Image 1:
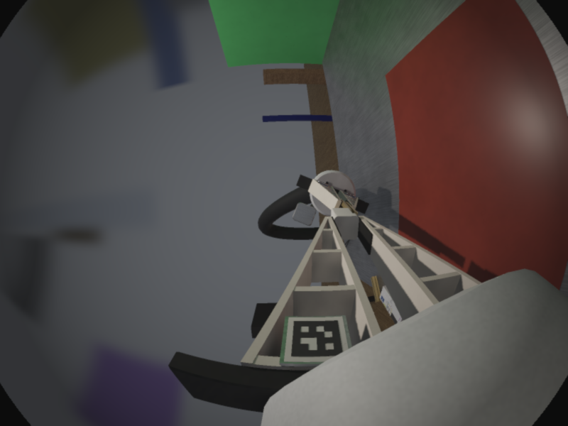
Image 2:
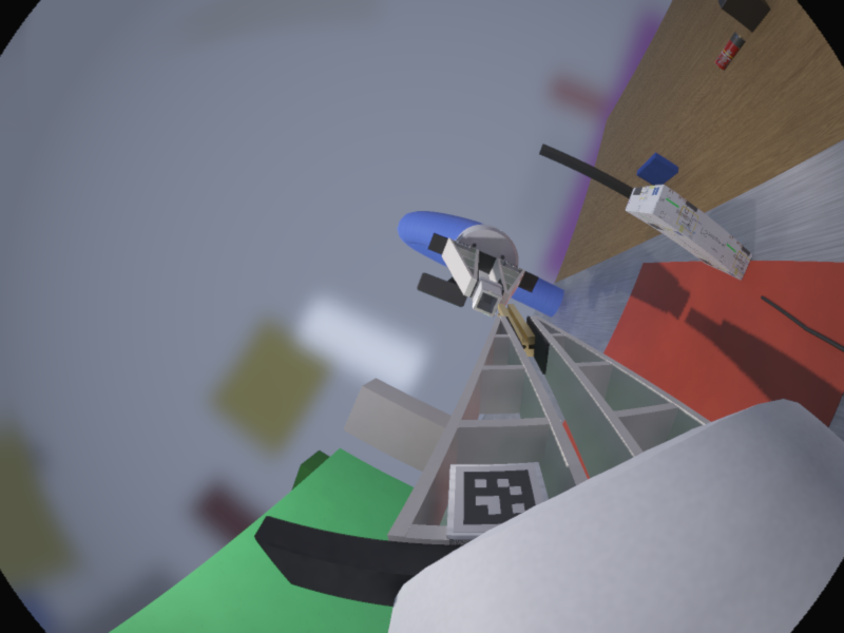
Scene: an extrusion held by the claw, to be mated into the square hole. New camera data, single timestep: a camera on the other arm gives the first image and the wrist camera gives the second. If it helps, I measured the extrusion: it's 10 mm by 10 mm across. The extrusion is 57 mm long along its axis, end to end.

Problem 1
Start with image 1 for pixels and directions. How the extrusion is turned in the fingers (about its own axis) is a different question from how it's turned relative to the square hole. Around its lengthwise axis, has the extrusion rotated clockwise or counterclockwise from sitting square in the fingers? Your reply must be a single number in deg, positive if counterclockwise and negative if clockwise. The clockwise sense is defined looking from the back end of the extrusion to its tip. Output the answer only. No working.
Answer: 0

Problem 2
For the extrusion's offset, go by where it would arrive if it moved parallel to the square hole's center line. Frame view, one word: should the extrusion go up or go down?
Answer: up

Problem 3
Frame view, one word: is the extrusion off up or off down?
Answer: down

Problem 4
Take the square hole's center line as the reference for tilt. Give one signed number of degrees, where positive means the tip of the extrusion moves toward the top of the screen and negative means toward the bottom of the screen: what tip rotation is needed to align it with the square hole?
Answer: -4

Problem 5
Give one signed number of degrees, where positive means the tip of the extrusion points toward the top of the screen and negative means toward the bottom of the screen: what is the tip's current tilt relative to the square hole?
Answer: 4

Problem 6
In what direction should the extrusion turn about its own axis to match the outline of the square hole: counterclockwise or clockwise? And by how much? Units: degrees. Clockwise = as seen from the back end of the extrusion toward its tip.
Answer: clockwise, 23 deg
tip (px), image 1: (351, 215)
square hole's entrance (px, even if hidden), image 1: (339, 216)
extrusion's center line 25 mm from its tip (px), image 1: (346, 210)
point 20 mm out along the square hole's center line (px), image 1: (336, 210)
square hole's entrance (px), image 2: (487, 303)
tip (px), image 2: (505, 311)
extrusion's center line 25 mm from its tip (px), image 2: (512, 324)
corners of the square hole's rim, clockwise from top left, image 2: (483, 292), (499, 298), (491, 314), (476, 307)
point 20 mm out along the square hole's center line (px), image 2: (488, 313)
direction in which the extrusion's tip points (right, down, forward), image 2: [0.11, -0.29, 0.95]
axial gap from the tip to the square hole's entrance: 6.6 mm
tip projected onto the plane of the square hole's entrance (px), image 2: (504, 307)
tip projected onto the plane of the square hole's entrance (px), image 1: (352, 218)
